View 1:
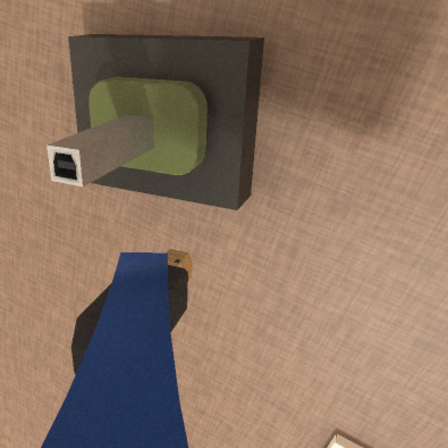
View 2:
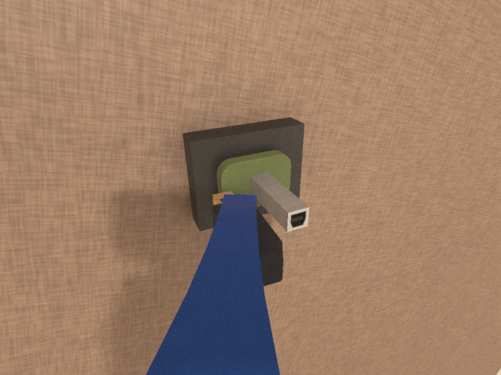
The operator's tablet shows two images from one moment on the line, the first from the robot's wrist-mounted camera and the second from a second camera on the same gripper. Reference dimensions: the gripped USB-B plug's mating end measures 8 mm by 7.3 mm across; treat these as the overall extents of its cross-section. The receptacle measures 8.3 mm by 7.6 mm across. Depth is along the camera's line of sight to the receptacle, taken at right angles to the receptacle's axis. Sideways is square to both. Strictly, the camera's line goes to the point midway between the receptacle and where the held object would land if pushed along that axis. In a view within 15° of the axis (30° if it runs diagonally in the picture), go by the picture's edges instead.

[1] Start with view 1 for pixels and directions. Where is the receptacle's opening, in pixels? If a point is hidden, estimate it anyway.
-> (64, 165)
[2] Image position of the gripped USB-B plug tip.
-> (179, 261)
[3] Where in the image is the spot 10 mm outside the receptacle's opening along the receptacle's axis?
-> (42, 176)
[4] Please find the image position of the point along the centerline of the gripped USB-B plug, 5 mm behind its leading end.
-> (172, 270)
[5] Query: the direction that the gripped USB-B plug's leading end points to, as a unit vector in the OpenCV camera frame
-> [0.41, -0.43, 0.80]
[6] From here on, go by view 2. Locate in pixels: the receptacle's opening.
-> (298, 219)
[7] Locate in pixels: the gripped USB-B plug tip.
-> (222, 200)
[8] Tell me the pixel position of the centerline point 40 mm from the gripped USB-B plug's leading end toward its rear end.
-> (260, 262)
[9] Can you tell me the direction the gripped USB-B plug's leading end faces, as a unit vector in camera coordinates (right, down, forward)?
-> [-0.36, -0.44, 0.82]
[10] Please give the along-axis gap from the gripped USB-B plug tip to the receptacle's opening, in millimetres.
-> 2 mm
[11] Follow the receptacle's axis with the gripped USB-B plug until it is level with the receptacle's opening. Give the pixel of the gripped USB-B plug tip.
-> (221, 198)
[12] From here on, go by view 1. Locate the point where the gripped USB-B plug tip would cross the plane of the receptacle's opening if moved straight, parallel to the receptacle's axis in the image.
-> (181, 259)
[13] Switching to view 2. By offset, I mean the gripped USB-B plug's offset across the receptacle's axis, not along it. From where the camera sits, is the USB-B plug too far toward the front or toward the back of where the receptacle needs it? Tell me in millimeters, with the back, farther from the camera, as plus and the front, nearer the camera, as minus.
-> -40 mm
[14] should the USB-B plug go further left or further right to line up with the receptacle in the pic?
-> further right
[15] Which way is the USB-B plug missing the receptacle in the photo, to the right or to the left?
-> It's missing it to the left.
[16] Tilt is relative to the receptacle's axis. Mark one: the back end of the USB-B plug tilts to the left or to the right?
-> left
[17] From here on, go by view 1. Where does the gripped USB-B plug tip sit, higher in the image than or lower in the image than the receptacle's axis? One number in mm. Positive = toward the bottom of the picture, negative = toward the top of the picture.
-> 41
